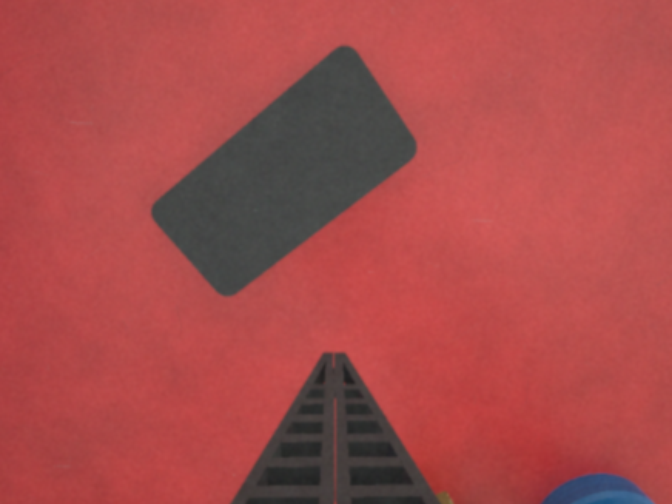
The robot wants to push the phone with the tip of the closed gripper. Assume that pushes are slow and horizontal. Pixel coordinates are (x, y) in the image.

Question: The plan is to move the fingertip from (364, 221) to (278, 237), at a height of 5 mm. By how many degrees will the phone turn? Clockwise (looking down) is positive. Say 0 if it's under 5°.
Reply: 12
